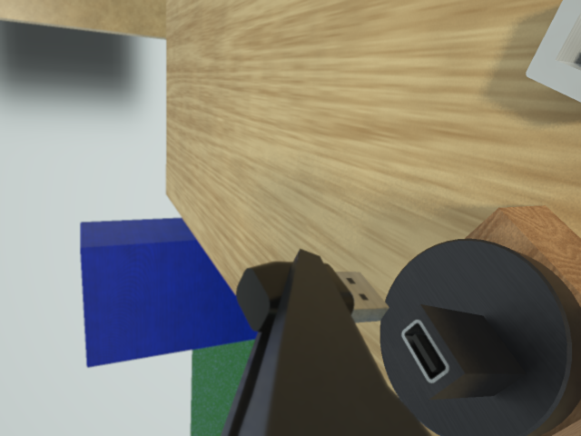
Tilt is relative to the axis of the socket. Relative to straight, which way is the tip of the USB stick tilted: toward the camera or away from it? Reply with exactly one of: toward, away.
toward
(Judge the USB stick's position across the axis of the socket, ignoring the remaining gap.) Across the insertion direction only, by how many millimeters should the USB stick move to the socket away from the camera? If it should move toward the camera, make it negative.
-5.4 mm
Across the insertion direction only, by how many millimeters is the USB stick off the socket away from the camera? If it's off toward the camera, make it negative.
+5.4 mm
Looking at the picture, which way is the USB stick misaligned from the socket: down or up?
Up
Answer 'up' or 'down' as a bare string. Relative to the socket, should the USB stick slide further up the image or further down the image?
down
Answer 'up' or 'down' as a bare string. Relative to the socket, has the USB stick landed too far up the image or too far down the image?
up
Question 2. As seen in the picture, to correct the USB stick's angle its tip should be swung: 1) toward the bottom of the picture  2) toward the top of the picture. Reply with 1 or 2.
1
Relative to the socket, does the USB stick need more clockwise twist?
Yes.
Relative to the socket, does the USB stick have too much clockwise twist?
No.
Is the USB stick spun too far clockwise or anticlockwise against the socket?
anticlockwise
